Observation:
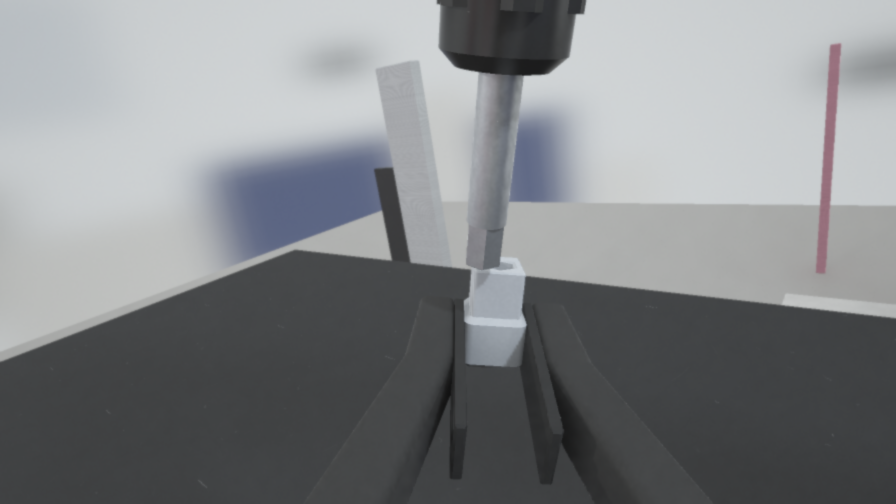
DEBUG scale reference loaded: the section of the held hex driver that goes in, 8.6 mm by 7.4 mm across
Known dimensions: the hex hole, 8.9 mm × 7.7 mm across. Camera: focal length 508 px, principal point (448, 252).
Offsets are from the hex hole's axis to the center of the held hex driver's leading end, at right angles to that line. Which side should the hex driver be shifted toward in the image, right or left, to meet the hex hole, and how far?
Right, 3.6 mm
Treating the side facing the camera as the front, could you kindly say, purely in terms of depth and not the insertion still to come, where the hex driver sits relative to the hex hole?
In front of it
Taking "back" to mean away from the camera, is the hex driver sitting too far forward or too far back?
too far forward
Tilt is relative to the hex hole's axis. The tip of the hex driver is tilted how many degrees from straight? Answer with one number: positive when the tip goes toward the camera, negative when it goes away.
-10°
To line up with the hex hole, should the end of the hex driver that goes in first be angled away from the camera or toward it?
toward
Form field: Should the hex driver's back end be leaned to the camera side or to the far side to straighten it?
The back end should be leaned 10° to the far side.
